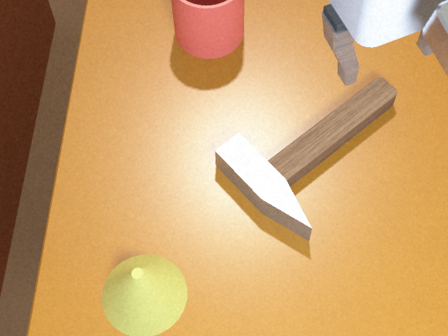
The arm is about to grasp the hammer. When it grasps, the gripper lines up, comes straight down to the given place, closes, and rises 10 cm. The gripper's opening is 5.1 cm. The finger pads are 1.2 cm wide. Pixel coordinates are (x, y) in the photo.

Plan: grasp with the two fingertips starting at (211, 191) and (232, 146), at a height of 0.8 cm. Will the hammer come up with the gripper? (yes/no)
no
